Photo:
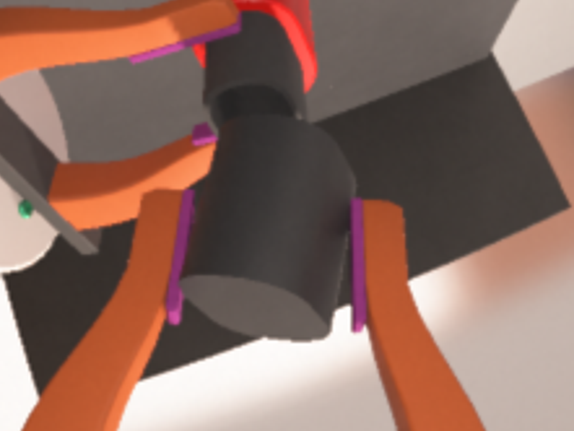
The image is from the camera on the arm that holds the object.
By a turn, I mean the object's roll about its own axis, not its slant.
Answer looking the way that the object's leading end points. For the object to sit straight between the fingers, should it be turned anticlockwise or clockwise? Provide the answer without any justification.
Clockwise
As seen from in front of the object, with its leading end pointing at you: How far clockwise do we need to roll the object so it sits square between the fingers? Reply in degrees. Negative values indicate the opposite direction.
-22.1
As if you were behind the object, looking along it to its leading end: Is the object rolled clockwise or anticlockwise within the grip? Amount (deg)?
Anticlockwise, 22.1°
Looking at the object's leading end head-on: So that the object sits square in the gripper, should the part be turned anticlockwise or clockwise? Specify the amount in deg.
Anticlockwise, 22.1°
